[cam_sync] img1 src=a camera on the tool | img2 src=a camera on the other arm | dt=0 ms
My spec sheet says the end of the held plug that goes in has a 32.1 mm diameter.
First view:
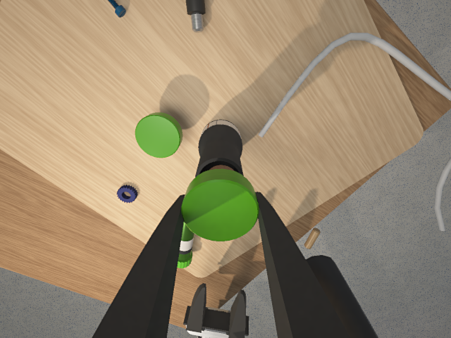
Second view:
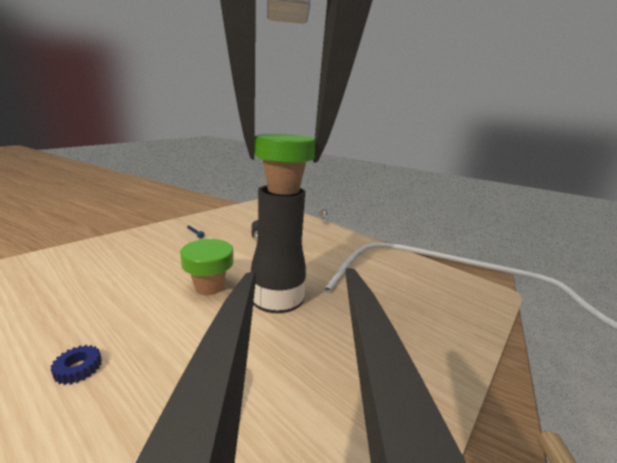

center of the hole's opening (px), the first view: (219, 180)
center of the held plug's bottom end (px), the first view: (221, 179)
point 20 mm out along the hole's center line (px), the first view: (219, 195)
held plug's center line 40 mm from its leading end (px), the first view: (220, 213)
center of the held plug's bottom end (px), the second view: (283, 189)
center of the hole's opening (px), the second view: (282, 190)
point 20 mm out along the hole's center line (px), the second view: (283, 164)
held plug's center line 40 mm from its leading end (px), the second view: (285, 137)
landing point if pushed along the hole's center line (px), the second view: (283, 190)
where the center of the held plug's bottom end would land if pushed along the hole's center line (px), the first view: (221, 179)
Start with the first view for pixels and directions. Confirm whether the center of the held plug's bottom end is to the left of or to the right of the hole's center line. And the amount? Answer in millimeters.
right, 1 mm
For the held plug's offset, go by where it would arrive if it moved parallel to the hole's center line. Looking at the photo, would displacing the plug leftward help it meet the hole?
Yes
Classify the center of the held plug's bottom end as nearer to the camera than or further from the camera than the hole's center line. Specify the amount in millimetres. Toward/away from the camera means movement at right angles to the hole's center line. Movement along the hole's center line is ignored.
nearer, 1 mm
